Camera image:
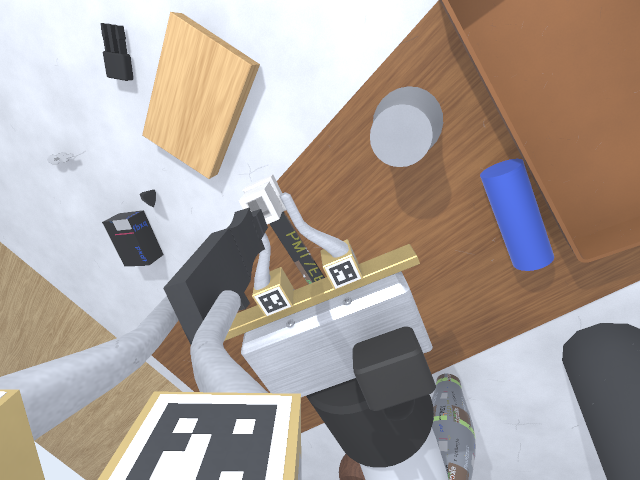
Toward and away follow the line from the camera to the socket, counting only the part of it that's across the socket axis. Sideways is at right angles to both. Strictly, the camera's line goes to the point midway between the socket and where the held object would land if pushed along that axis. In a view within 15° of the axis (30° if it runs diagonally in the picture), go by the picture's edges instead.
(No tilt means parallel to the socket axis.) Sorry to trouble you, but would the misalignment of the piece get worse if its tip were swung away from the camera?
Yes

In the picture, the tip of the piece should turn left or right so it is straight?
left

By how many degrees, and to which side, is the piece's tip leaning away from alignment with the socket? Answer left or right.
2 degrees, right

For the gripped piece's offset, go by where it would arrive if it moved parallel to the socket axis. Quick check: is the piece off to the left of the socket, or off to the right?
It's off to the right.

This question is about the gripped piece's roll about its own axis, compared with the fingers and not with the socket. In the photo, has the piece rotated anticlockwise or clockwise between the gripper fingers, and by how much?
It has rotated 18° anticlockwise between the fingers.

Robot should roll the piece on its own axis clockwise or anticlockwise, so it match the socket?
anticlockwise

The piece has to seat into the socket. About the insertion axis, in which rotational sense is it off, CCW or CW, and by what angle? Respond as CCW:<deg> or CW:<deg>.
CW:7
